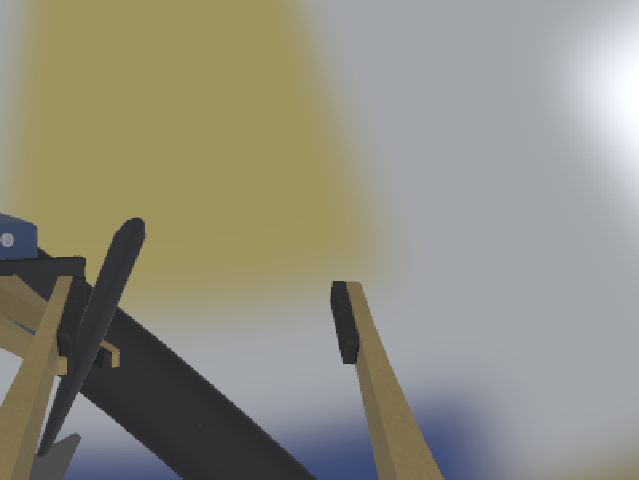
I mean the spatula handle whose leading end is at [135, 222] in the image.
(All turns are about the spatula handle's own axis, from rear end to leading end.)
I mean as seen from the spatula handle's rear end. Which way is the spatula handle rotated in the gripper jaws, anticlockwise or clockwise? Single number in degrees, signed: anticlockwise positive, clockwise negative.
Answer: -17
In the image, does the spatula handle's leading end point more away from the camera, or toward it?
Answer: toward
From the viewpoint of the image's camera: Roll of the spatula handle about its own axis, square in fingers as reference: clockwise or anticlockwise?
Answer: anticlockwise
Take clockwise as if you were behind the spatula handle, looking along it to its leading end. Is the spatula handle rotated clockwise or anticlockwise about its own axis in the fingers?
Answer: clockwise
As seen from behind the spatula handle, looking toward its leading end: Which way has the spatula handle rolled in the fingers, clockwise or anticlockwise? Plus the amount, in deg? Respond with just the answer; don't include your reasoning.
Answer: clockwise, 17°
